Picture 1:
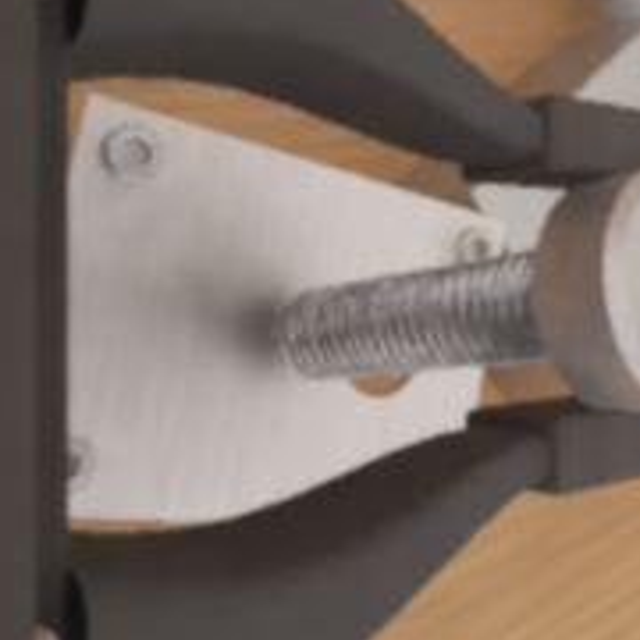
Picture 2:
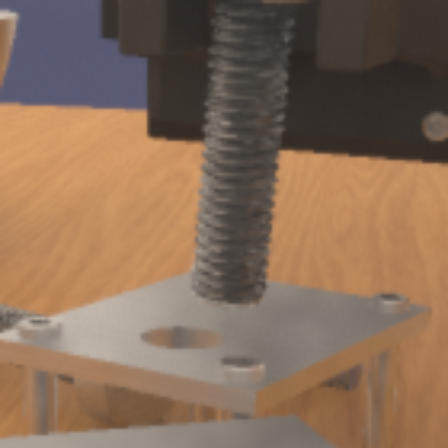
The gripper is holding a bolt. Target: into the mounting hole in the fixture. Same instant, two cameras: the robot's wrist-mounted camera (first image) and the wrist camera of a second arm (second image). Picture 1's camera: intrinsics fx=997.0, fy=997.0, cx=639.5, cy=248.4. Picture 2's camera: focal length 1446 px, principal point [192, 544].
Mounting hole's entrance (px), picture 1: [381, 351]
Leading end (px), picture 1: [312, 335]
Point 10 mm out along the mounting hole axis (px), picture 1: [423, 353]
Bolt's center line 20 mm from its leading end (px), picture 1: [421, 320]
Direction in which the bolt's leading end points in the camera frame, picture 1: [-0.81, 0.13, 0.57]
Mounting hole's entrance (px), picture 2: [182, 337]
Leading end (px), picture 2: [227, 295]
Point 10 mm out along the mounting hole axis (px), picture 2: [184, 272]
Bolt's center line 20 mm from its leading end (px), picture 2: [239, 171]
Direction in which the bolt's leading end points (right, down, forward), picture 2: [-0.07, 0.84, 0.54]
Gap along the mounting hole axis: 4.3 mm
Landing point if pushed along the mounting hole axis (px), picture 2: [226, 321]
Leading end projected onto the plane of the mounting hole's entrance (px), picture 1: [296, 334]
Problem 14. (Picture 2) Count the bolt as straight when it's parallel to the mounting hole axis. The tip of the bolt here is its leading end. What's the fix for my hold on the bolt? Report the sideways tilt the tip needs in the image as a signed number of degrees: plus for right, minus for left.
3°
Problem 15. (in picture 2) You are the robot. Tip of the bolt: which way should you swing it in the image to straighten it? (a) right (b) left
a
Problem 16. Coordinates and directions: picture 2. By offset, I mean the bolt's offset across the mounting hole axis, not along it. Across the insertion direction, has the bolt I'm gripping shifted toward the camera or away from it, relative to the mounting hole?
It has shifted away from the camera.
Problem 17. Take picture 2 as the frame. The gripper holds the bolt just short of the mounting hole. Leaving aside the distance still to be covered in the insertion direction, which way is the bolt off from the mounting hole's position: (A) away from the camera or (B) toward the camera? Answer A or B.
A
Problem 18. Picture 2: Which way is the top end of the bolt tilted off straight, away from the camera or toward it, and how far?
Toward the camera, 10 degrees
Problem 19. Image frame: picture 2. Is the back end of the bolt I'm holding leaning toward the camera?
Yes.
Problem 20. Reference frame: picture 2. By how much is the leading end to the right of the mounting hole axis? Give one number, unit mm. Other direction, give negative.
+6.8
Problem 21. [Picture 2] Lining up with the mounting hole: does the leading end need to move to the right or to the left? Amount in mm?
6.8 mm left
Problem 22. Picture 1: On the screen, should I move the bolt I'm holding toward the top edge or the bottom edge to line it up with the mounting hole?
bottom
